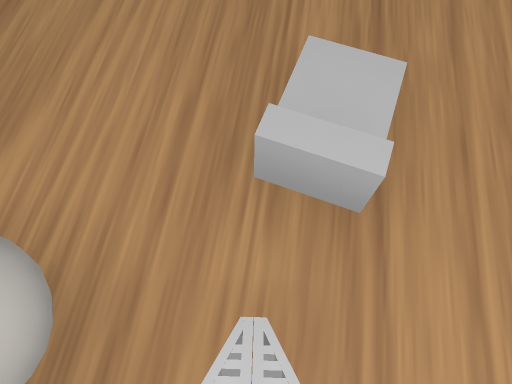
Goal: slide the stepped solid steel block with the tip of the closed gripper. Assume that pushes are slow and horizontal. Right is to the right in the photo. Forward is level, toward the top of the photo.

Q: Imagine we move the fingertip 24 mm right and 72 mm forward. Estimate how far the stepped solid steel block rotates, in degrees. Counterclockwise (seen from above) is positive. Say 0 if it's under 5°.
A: 0
